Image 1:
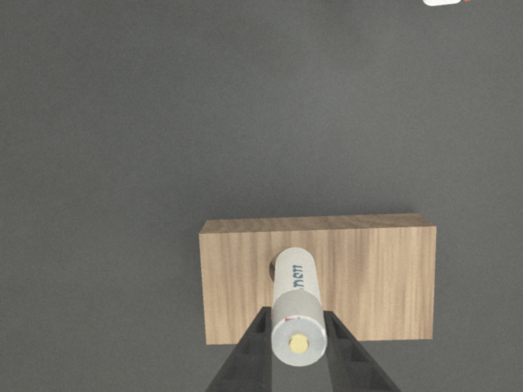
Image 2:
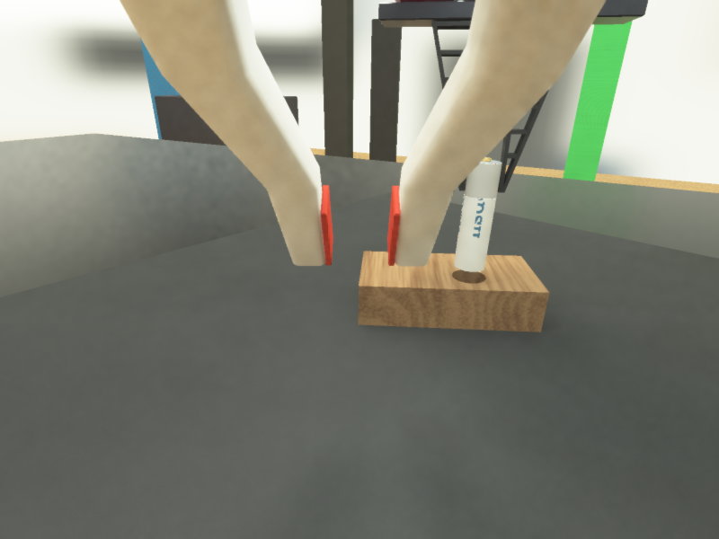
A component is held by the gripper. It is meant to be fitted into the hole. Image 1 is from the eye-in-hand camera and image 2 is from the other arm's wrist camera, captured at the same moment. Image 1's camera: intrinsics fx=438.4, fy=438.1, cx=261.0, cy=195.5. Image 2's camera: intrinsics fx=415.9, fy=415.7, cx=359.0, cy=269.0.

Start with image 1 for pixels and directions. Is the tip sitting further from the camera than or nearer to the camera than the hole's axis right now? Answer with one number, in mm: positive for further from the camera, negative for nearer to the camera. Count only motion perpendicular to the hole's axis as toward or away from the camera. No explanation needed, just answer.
-4
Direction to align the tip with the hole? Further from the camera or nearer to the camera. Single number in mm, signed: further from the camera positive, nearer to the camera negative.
+4
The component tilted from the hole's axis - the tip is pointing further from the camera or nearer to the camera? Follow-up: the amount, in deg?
Nearer, 2 degrees
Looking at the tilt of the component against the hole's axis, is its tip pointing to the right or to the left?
Right
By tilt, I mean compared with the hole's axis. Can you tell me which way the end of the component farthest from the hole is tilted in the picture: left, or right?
Left
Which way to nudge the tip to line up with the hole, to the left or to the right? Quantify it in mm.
Left, 2 mm
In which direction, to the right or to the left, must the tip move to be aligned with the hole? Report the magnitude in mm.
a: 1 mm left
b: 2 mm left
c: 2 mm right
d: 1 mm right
b
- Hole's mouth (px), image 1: (290, 269)
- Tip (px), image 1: (295, 265)
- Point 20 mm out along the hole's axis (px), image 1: (293, 291)
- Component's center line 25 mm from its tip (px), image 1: (296, 296)
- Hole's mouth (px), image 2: (468, 276)
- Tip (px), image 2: (468, 267)
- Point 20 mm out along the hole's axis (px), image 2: (473, 238)
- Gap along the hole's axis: 7 mm
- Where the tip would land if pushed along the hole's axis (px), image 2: (467, 279)
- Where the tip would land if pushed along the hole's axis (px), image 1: (294, 259)
